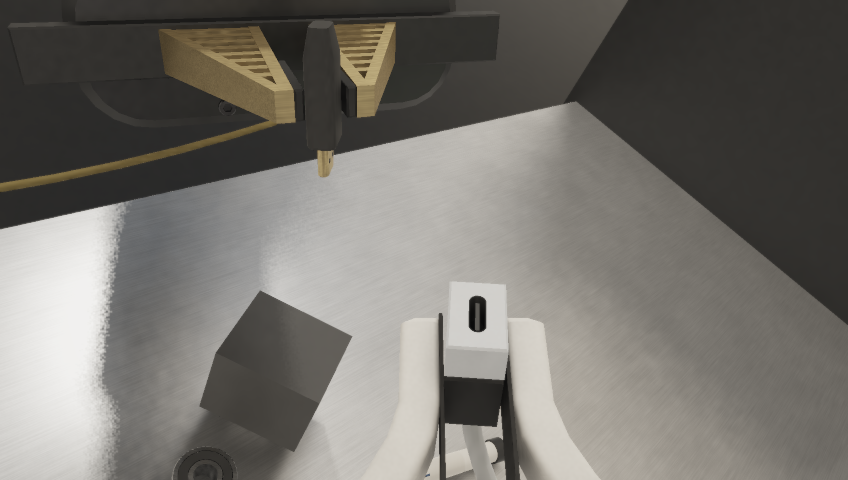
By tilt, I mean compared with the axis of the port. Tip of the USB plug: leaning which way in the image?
Left

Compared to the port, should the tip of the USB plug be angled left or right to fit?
Right.

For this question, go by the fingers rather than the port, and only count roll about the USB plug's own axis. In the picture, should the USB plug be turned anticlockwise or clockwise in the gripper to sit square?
anticlockwise

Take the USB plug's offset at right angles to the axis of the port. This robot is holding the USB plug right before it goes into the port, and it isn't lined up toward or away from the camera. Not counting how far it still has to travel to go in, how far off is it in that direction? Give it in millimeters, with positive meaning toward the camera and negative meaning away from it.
-45 mm

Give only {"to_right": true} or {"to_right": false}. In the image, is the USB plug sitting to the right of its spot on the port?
{"to_right": false}

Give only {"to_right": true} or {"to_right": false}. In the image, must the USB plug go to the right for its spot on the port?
{"to_right": true}

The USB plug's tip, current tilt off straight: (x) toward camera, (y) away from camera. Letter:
x

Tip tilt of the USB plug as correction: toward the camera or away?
As correction, the tip should be tilted 10.6° away from the camera.

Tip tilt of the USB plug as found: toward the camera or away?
As found, the tip is tilted 10.6° toward the camera.
